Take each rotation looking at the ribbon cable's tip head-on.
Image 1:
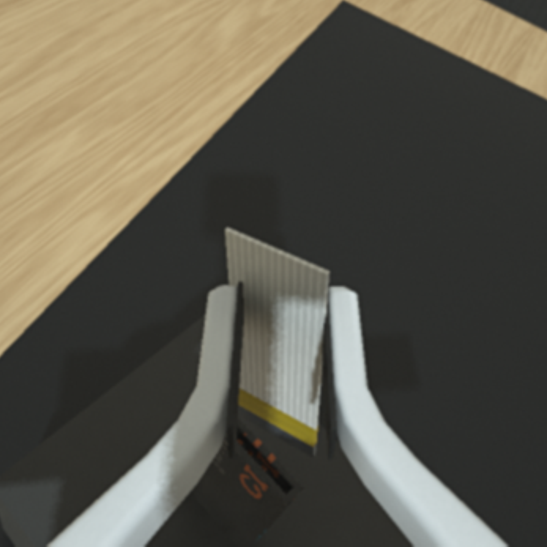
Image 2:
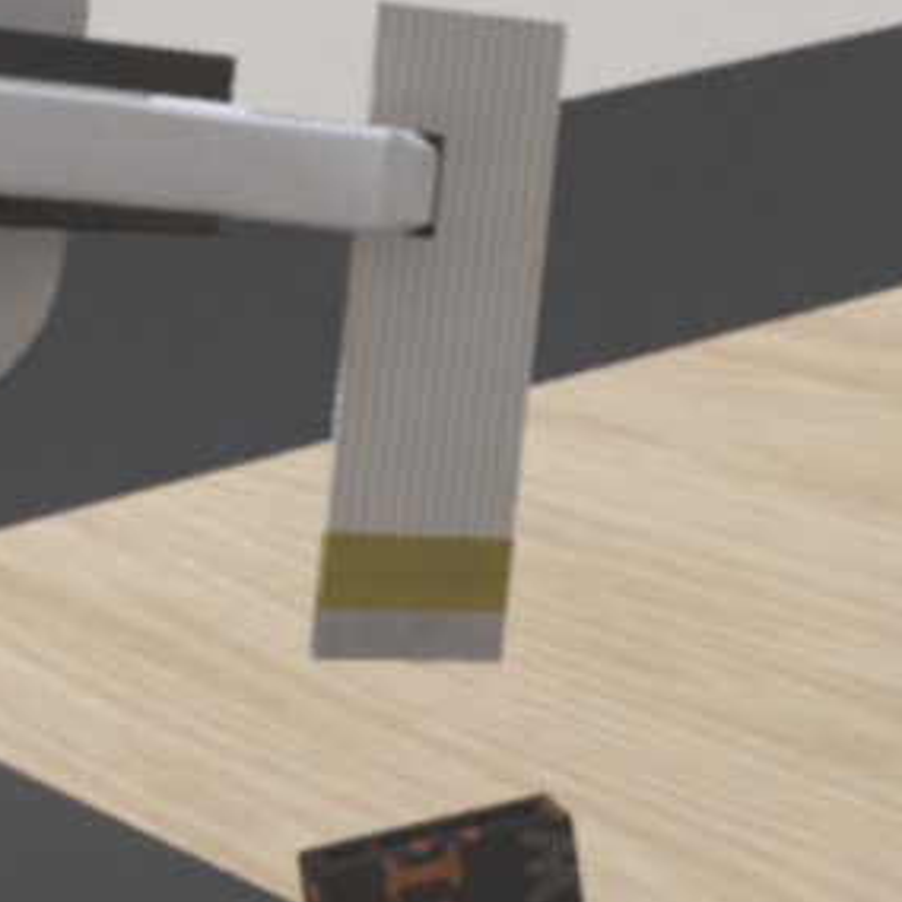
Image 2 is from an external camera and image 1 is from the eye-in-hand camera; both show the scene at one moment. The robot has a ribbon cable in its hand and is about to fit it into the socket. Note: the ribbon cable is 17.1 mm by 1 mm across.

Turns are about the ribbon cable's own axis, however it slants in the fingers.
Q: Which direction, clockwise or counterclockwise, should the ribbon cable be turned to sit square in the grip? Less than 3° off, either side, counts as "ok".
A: Clockwise
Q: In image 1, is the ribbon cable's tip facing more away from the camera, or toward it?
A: Away
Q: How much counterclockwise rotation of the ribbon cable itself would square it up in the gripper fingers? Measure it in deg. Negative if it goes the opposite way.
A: -30.0
